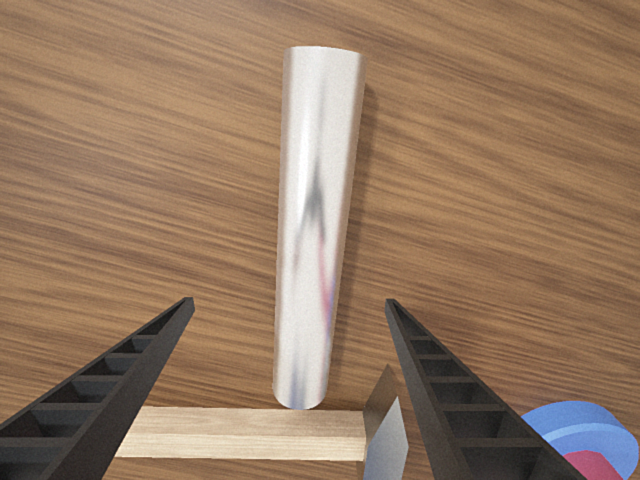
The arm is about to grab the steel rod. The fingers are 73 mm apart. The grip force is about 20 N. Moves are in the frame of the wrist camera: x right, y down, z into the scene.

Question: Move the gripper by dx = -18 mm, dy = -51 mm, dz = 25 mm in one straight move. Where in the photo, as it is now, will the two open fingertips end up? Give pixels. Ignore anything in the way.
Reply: (177, 182) and (335, 184)

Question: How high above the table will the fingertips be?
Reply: 16 mm

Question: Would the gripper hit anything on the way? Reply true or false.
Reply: true

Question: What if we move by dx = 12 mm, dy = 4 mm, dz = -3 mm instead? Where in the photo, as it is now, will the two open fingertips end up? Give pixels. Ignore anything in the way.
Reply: (223, 315) and (418, 316)

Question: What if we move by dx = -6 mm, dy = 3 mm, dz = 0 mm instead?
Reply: (179, 312) and (370, 313)
